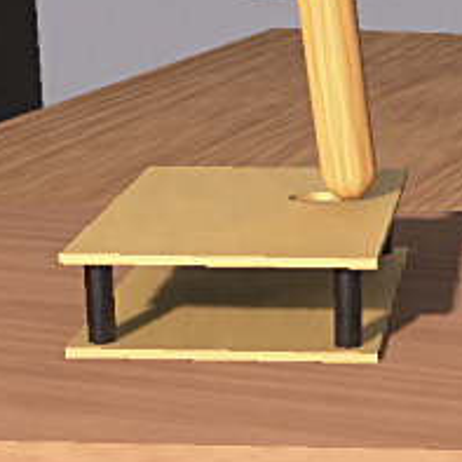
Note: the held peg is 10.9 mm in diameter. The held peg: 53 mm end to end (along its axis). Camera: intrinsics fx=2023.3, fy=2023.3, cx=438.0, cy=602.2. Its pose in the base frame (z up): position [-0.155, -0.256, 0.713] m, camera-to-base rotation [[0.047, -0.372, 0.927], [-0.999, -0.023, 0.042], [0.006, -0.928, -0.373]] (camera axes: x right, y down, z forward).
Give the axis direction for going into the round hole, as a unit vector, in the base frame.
[0.00, 0.00, -1.00]
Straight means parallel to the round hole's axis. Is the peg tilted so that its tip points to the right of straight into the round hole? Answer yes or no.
yes
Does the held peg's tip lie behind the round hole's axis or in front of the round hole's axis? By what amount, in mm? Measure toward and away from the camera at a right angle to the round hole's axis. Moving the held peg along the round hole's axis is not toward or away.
Unclear from this view: somewhere between 5.0 mm in front and 6.0 mm behind. I'd look again from closer, or from another side.
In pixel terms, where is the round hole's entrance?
[318, 197]
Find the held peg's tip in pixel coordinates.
[352, 198]
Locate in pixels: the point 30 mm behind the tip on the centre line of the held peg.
[332, 42]
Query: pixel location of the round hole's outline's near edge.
[318, 203]
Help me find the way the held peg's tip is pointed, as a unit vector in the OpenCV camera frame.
[0.11, 0.91, 0.41]
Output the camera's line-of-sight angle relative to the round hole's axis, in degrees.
79.4 degrees
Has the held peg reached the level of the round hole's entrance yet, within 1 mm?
Yes
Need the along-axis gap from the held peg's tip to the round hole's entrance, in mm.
0.3 mm
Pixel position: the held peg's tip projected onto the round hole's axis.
[318, 196]
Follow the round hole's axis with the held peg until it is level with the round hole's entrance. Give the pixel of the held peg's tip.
[352, 199]
